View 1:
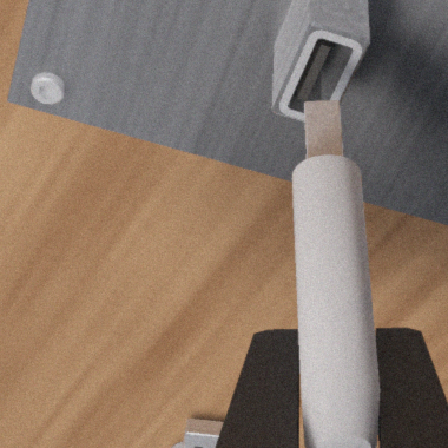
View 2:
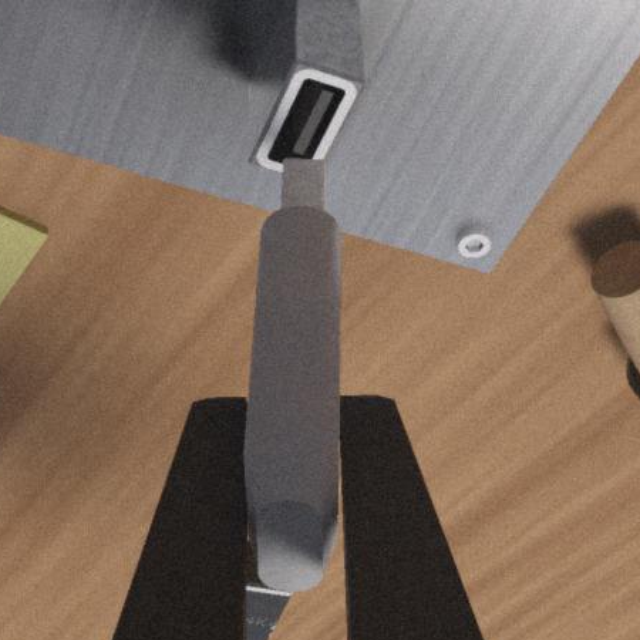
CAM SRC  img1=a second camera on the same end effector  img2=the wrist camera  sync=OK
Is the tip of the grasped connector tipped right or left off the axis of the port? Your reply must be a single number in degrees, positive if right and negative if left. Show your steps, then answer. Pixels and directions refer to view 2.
Tip at (304, 202)
30 mm back along its center line: (296, 391)
If it were straight, that would be at (309, 409)
The difference has a component of 12.3 px left
At about 10.31 px/mm, that's 12.3 / 10.31 = 1.2 mm
Its rear end leans asin(1.2 / 30) = 2° that way, so its tip points right
Answer: +2

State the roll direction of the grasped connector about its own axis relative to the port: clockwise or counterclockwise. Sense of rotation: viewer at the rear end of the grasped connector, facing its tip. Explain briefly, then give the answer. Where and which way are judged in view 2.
Across its tip, its midline runs from (284, 202) to (324, 202)
Matched to the port, that would run from (285, 196) to (323, 208)
So it's rolled about 22° counterclockwise
Answer: counterclockwise

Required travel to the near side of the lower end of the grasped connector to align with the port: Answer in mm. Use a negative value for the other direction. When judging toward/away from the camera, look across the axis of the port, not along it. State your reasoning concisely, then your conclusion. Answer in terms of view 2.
View 2: tip at (304, 202), port at (305, 125)
View 1: tip at (322, 133), port at (319, 78)
Let g be the gap along the axis, d the offset away from view 2's camera, and s the offset to the right in view 2
s ≈ -0.4 mm
In view 2 it looks 8.4 mm out along the axis: 0.62 g + 0.78 d = 8.4
In view 1 it looks 7.0 mm out along the axis: 0.61 g - 0.79 d + 0.03 s = 7.0
Solving: g = 12.5 mm, d = 0.8 mm
Answer: +0.8

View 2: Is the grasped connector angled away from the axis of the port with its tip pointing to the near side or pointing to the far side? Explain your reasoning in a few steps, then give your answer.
If it were straight, the grasped connector would be seen about 42° from end-on
It's seen about 37° from end-on
Its rear end leans 42 - 37 = 5° to the near side, so its tip points to the far side
Answer: far side

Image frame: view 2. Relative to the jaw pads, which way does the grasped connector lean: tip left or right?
right
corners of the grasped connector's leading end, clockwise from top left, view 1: (303, 100), (339, 98), (340, 165), (306, 166)
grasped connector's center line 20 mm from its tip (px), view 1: (330, 252)
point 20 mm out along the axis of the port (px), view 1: (320, 177)
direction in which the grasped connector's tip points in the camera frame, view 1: [-0.06, -0.82, 0.57]
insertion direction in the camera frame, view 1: [-0.01, -0.77, 0.64]
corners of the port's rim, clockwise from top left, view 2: (304, 76), (347, 89), (306, 171), (265, 159)
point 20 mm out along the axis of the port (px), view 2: (308, 244)
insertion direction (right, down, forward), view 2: [-0.01, -0.77, 0.64]
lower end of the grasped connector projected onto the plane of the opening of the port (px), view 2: (302, 130)
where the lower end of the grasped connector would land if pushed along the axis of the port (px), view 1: (322, 74)

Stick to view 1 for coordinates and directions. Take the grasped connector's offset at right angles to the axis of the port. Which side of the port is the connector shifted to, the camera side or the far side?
The camera side, 0.8 mm.
